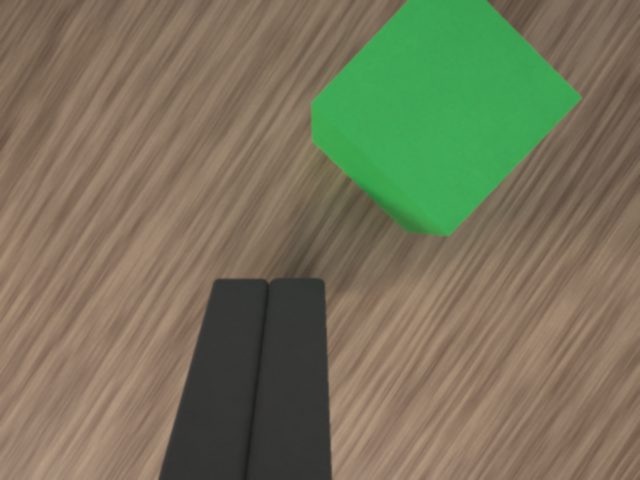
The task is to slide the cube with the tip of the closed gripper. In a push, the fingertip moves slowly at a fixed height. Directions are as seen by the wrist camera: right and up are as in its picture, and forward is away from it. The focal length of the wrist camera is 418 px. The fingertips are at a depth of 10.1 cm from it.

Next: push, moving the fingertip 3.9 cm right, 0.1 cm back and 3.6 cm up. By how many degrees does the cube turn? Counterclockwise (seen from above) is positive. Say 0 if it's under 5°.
44
